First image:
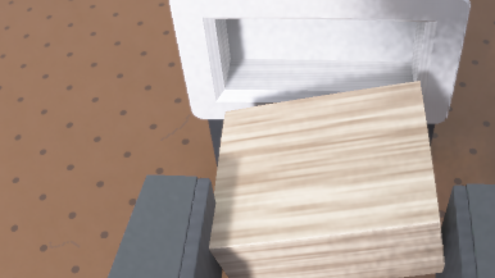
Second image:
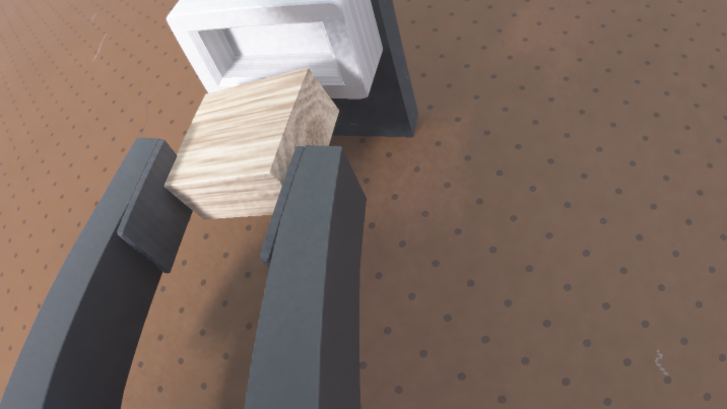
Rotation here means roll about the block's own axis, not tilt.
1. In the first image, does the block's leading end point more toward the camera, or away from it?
Away
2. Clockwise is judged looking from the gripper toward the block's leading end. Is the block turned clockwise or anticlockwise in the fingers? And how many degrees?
13° anticlockwise
